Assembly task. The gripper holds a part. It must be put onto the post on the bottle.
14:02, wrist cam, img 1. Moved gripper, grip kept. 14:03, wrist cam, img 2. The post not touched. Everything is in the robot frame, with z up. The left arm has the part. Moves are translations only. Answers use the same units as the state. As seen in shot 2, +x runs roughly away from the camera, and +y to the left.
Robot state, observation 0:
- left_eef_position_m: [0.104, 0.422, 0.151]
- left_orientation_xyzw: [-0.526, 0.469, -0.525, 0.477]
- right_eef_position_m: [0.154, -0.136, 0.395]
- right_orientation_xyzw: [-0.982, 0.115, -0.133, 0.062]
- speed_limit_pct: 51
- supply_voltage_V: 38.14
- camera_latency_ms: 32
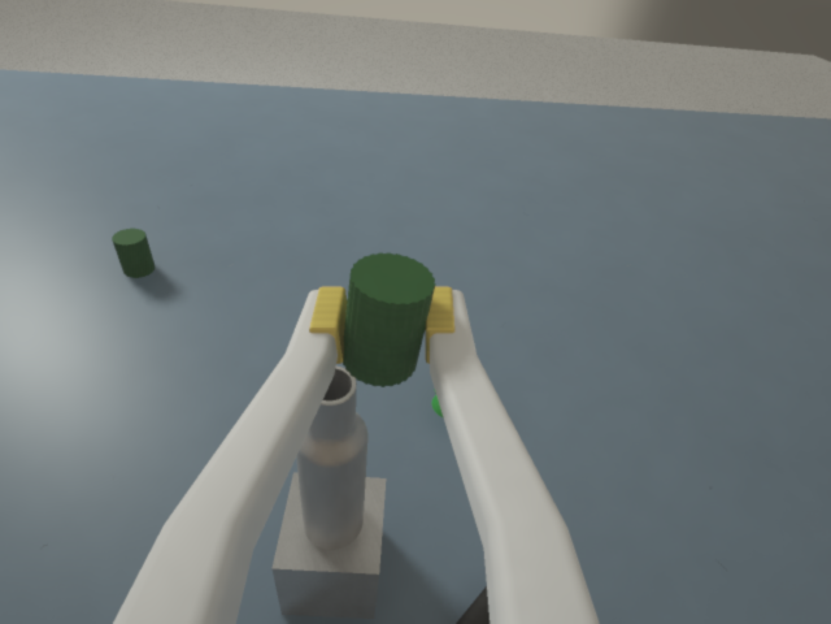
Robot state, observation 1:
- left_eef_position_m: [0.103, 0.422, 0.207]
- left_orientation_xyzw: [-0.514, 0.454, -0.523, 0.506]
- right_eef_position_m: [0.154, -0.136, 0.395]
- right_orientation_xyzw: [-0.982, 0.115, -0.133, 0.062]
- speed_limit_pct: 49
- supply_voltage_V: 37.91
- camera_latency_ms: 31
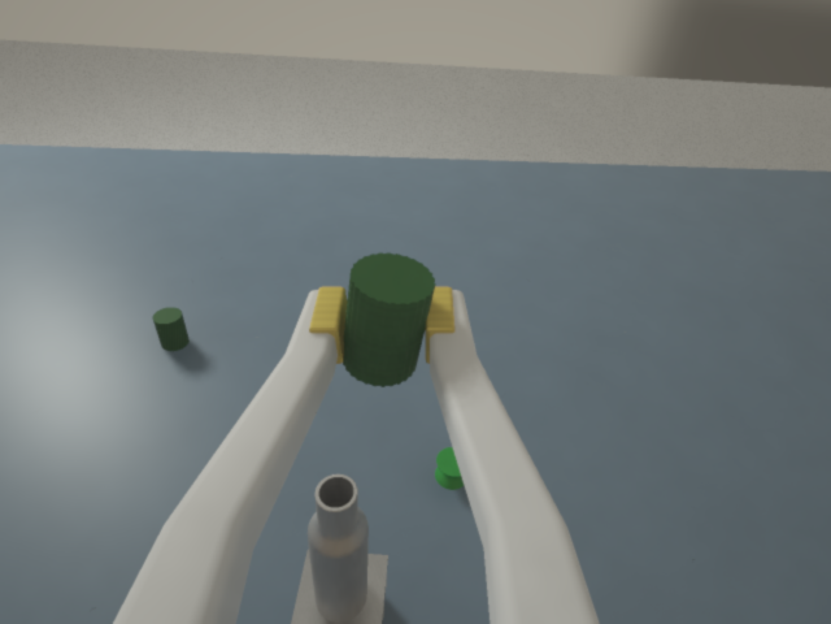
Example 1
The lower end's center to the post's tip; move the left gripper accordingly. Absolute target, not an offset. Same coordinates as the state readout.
[0.101, 0.436, 0.141]

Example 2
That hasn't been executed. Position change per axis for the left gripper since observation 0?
[-0.001, 0.000, 0.056]

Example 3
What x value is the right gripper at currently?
0.154 m
